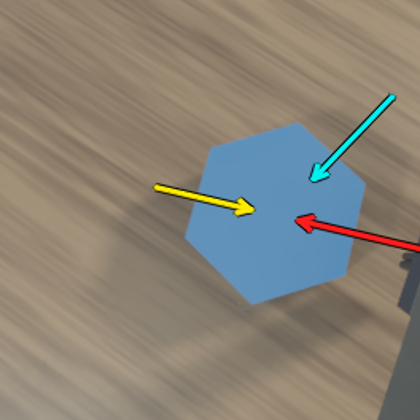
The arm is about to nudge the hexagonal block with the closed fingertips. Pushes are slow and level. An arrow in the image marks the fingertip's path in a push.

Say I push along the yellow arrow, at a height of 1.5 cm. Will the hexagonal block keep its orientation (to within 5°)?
Yes
